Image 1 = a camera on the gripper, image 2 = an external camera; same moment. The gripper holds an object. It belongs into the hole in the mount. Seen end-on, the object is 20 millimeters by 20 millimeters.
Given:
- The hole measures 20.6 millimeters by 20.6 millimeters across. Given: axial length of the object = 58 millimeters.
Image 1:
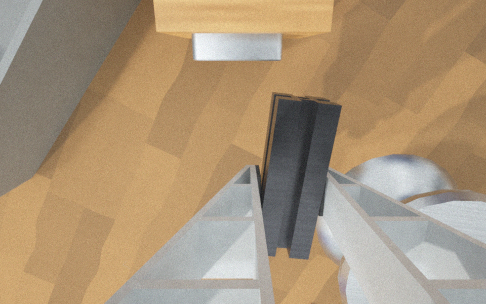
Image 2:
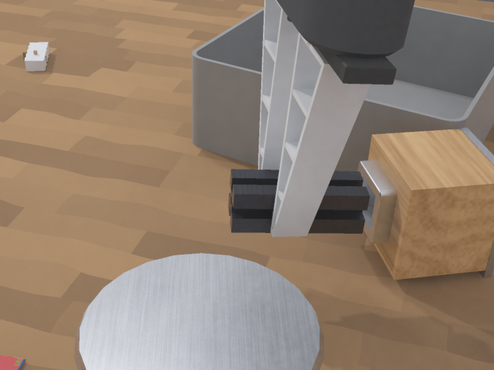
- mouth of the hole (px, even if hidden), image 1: x=238, y=59
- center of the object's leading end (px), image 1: x=303, y=98
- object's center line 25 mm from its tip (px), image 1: x=292, y=165
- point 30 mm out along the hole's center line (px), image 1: x=238, y=134
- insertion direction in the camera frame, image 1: [0.00, -0.94, -0.34]
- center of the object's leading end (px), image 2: x=361, y=202
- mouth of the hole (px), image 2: x=365, y=201
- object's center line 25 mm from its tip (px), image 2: x=305, y=201
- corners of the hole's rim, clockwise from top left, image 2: x=361, y=172, x=375, y=195, x=369, y=231, x=356, y=207
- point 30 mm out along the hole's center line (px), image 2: x=305, y=206
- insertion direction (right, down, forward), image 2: [0.98, -0.07, 0.19]
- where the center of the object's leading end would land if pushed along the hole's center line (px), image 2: x=387, y=200
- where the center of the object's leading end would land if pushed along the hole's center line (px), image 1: x=306, y=60
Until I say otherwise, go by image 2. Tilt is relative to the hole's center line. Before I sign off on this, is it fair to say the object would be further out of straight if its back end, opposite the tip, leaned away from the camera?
Yes
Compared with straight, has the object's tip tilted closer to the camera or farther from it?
Closer to the camera.
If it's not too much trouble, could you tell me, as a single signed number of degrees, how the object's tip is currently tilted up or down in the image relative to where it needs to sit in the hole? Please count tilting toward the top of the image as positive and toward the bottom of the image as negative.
-5°
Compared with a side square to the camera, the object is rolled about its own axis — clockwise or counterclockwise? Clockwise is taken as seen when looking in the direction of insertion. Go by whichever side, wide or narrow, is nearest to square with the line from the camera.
clockwise
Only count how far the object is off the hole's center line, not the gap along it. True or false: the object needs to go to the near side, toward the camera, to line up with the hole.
False
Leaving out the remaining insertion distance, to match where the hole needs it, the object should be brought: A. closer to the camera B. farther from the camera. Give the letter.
B
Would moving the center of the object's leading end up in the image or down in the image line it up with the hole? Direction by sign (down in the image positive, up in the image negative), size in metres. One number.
0.0000
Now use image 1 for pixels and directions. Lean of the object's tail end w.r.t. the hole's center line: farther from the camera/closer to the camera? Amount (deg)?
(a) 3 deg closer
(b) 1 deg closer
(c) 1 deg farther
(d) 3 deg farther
a
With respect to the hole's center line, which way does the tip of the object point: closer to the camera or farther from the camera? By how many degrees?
3 deg farther
